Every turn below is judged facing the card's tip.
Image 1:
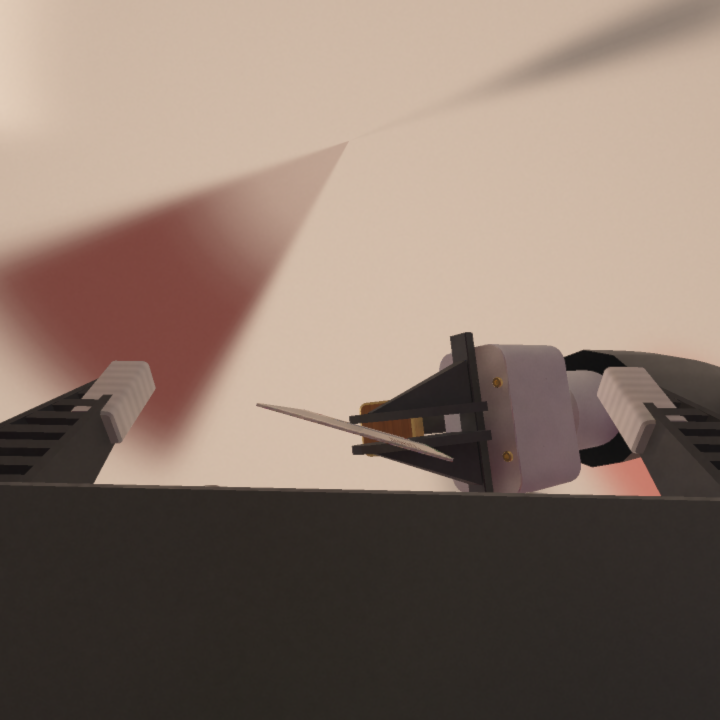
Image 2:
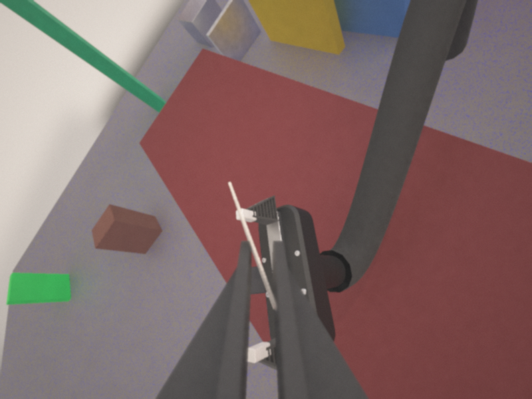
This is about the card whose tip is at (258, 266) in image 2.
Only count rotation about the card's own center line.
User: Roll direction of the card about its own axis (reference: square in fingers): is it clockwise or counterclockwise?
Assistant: clockwise
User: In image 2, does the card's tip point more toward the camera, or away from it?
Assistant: away
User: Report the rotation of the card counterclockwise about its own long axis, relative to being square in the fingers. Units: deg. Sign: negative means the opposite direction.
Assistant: -21
